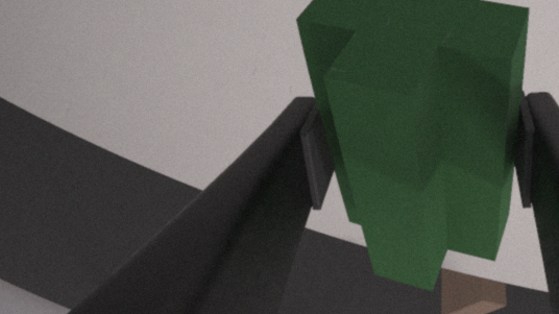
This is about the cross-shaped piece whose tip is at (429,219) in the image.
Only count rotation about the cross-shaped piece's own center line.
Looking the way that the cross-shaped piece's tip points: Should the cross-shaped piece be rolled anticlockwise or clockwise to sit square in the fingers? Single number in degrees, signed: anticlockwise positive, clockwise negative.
18
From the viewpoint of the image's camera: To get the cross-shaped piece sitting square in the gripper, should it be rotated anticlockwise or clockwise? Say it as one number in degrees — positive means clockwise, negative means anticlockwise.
-18
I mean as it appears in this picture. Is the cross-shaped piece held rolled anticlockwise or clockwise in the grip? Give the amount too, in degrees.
18° clockwise
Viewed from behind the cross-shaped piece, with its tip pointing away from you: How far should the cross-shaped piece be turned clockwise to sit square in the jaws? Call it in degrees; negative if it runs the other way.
-18
